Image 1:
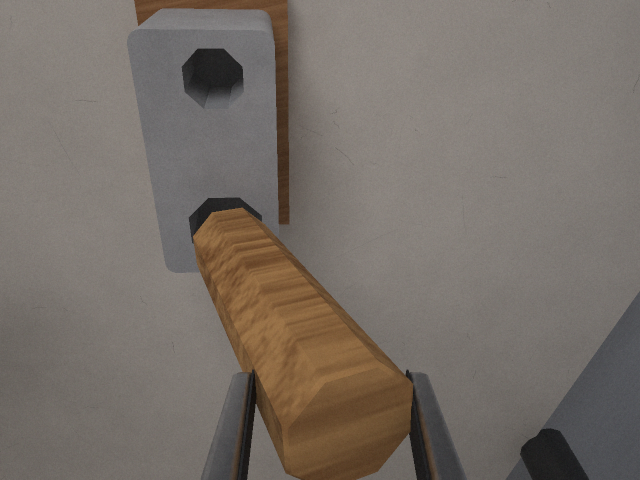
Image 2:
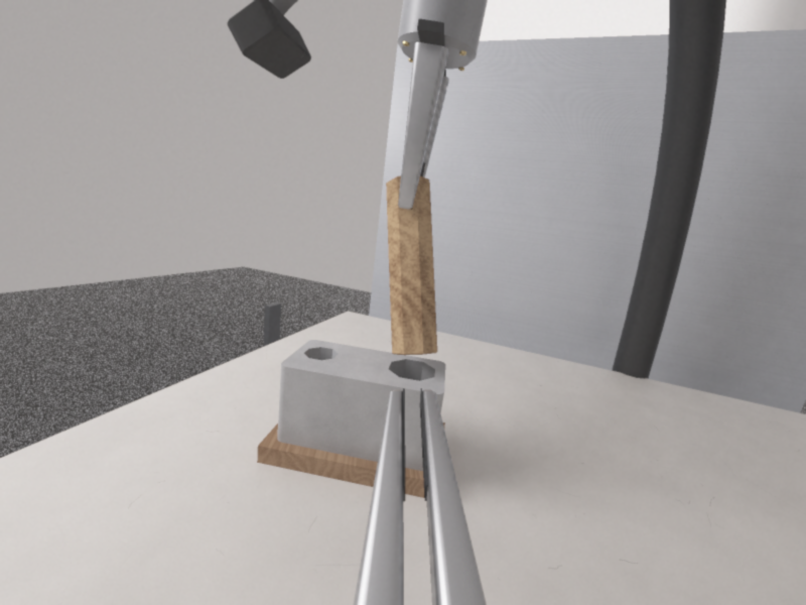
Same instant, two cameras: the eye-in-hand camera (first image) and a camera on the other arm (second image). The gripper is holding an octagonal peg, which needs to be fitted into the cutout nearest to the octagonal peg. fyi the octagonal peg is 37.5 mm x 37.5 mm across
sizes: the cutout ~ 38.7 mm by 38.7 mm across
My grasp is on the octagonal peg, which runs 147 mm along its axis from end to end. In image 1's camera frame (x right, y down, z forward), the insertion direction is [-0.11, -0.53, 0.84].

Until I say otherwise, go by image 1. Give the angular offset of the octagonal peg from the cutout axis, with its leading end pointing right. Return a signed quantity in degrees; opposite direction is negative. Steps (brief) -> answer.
Leading end at (230, 243)
50 mm back along its center line: (256, 281)
If it were straight, that would be at (225, 305)
The difference has a component of 27.9 px right
At about 2.32 px/mm, that's 27.9 / 2.32 = 12.0 mm
Its rear end leans asin(12.0 / 50) = 14° that way, so its leading end points left
Answer: -14
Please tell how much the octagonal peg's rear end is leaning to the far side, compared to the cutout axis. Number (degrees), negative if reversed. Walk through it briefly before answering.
Leading end at (230, 243)
50 mm back along its center line: (256, 281)
If it were straight, that would be at (225, 305)
The difference has a component of 21.3 px to the near side
At about 1.82 px/mm, that's 21.3 / 1.82 = 11.7 mm
Its rear end leans asin(11.7 / 50) = 14° that way, so its leading end points to the far side
Answer: -14
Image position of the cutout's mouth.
(226, 229)
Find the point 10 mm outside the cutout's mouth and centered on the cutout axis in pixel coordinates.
(225, 239)
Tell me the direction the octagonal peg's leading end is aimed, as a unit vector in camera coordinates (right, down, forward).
[-0.38, -0.33, 0.87]
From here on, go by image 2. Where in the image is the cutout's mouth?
(412, 369)
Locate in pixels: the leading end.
(415, 353)
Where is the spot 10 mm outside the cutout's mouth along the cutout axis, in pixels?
(413, 358)
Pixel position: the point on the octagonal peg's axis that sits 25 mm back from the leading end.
(414, 323)
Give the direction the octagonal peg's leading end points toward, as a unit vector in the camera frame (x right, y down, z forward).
[0.04, 1.00, -0.08]
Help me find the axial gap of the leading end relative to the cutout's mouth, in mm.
13.6
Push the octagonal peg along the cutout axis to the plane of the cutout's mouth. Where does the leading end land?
(413, 367)
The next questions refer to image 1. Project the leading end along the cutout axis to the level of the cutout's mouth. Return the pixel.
(232, 230)
